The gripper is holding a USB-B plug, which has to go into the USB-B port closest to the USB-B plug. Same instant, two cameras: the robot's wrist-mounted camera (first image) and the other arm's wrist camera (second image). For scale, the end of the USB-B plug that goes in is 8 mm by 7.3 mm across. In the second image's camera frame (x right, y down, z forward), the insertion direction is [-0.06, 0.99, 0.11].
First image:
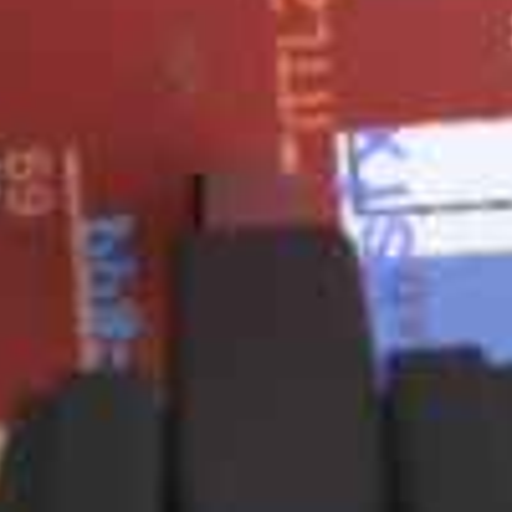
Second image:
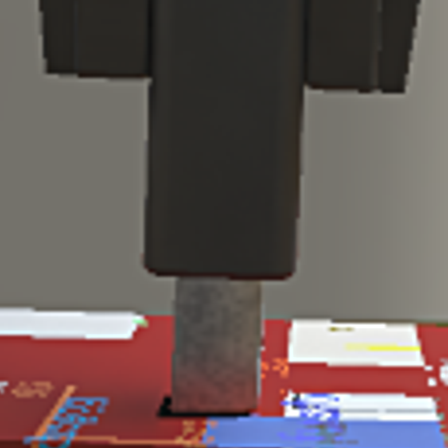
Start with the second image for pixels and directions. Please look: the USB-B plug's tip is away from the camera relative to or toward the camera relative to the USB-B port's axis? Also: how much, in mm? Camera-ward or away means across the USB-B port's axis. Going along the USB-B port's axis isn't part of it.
away, 0.9 mm
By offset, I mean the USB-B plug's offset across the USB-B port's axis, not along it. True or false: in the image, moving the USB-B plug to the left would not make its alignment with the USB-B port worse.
True
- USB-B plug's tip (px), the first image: [259, 218]
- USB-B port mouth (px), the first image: [248, 231]
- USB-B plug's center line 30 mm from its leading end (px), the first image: [280, 489]
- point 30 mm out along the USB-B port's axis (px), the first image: [266, 501]
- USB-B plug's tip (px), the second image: [216, 402]
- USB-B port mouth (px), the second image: [206, 407]
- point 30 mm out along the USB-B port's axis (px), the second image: [219, 62]
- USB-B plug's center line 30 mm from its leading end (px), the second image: [230, 60]
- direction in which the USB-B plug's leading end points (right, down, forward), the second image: [-0.06, 0.99, 0.12]
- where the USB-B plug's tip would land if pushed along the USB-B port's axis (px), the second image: [216, 404]
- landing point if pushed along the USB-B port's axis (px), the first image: [259, 217]
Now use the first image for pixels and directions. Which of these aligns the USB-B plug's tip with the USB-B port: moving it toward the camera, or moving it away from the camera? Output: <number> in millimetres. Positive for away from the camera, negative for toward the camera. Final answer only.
+1.0
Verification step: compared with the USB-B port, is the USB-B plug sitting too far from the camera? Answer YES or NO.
NO
